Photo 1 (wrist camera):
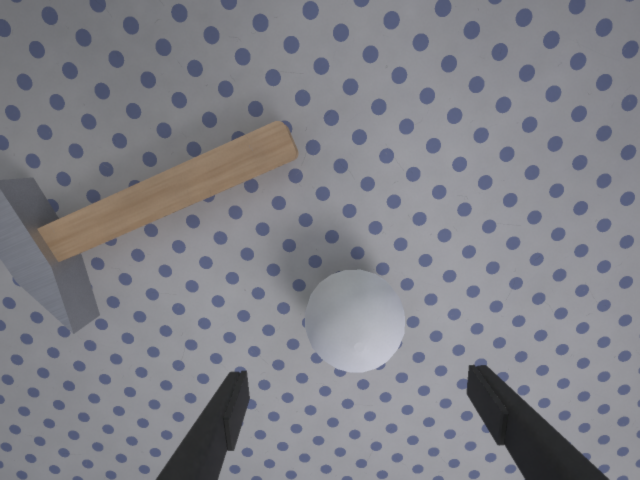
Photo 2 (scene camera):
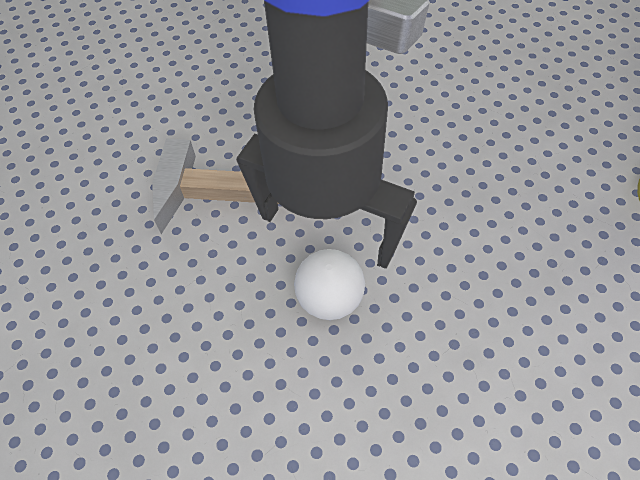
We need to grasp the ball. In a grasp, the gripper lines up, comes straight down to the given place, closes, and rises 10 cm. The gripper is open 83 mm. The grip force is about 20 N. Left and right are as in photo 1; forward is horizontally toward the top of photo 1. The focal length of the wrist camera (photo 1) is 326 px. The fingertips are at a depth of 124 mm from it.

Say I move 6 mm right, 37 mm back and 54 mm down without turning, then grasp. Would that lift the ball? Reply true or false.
false

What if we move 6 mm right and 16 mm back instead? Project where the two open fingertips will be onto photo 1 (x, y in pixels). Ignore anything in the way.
[265, 420] and [476, 415]

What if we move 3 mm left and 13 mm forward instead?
[239, 353] and [464, 347]
